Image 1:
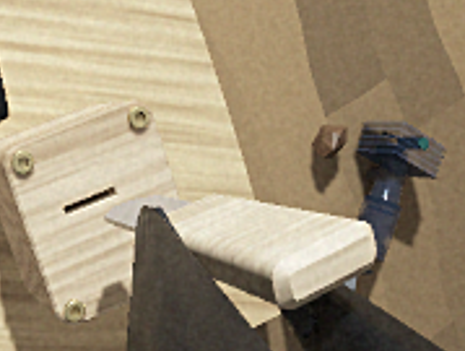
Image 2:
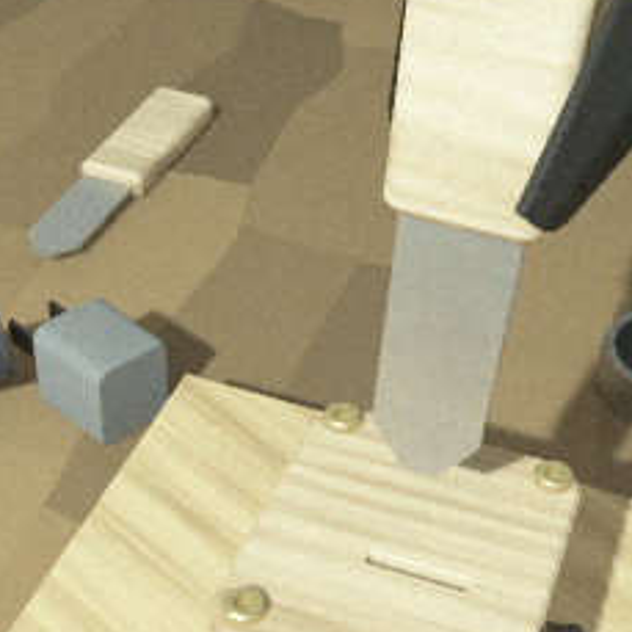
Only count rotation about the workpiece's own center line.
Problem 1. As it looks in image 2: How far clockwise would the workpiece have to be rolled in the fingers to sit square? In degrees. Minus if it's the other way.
+32

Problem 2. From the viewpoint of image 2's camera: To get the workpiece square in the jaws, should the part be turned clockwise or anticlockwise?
Clockwise
